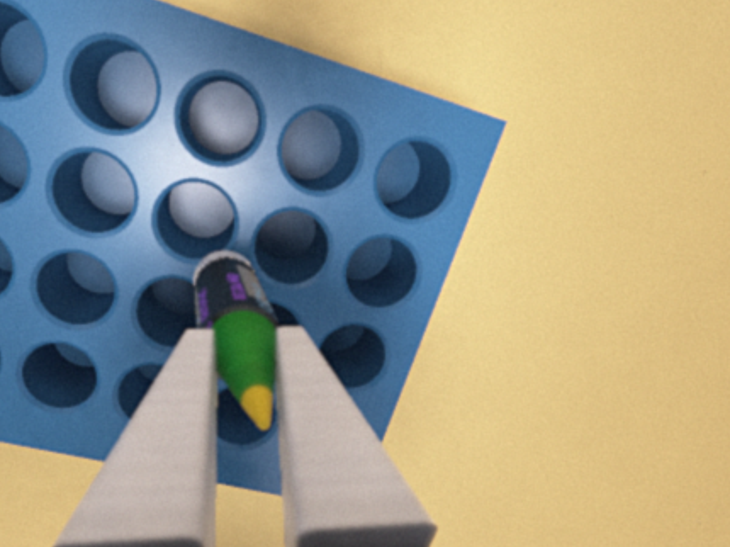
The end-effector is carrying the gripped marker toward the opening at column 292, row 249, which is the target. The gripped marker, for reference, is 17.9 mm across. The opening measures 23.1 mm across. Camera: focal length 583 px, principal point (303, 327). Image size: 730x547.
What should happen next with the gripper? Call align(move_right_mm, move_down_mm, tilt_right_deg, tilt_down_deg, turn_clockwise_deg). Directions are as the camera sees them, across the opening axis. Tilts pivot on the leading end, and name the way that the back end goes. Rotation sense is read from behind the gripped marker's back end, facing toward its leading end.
align(20.8, -6.8, -5, 0, 0)
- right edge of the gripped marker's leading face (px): (251, 278)
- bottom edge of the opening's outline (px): (292, 285)
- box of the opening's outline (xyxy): [254, 211, 329, 285]
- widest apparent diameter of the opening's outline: 75 px
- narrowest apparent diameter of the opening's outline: 73 px
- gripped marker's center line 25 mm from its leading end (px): (231, 305)
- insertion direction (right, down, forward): [-0.10, -0.35, 0.93]
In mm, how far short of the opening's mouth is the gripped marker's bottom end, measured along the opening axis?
Hard to tell from nearly end-on: probably 2 to 21 mm. A look from the side would help.
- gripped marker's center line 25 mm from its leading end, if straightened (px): (222, 306)
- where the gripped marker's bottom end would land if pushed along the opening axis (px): (225, 272)
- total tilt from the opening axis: 5°
